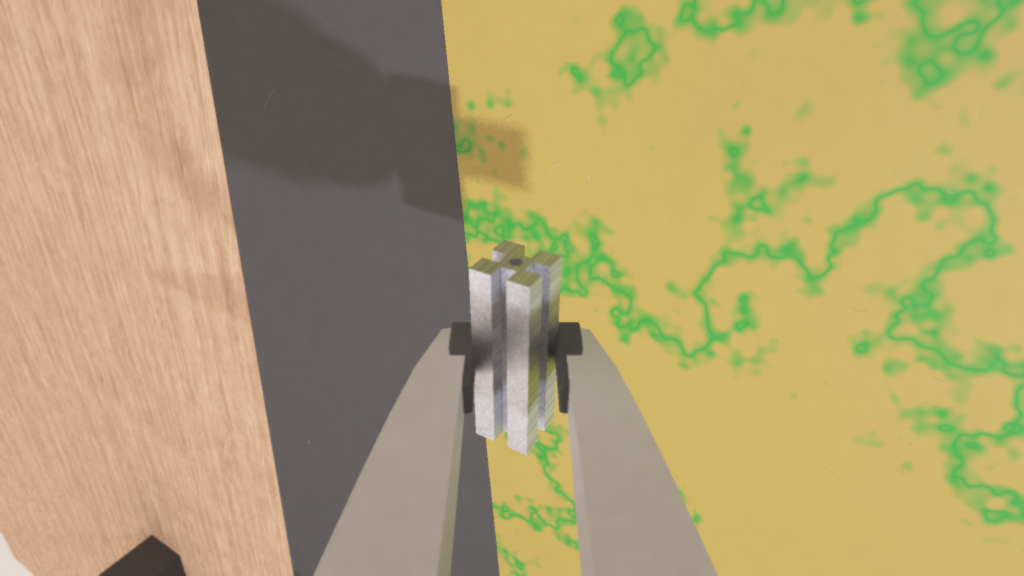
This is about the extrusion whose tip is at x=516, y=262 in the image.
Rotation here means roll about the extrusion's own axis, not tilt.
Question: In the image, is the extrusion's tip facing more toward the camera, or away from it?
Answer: toward
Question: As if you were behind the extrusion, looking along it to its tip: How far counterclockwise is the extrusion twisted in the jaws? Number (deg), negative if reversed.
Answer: 30
